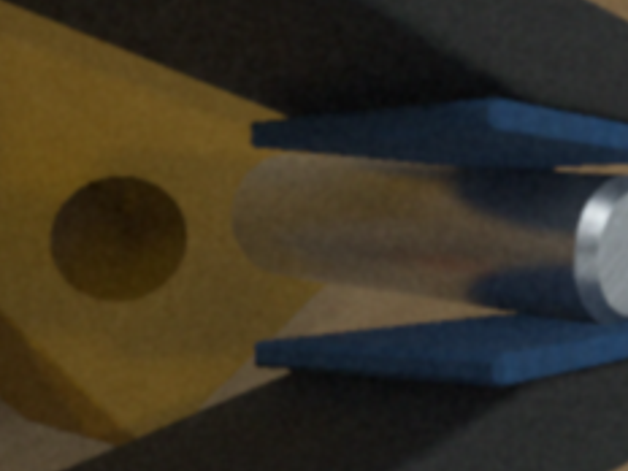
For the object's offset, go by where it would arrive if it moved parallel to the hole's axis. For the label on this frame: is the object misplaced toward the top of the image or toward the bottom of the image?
Top
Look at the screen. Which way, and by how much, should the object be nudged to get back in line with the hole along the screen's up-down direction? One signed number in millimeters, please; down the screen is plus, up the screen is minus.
+4.8 mm
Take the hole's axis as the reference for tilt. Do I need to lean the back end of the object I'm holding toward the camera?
No.
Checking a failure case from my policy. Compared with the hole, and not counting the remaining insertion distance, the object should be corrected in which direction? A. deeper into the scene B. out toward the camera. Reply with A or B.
B
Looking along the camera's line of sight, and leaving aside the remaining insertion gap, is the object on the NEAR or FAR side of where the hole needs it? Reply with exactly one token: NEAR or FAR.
FAR
